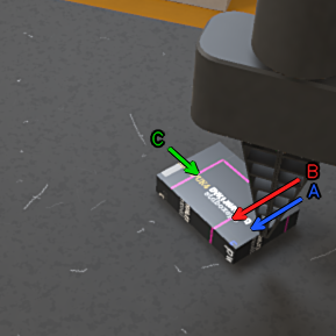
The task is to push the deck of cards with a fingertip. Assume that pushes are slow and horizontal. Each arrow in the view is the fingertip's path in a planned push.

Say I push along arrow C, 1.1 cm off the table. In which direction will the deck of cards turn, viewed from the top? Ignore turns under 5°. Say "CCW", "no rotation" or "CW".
no rotation
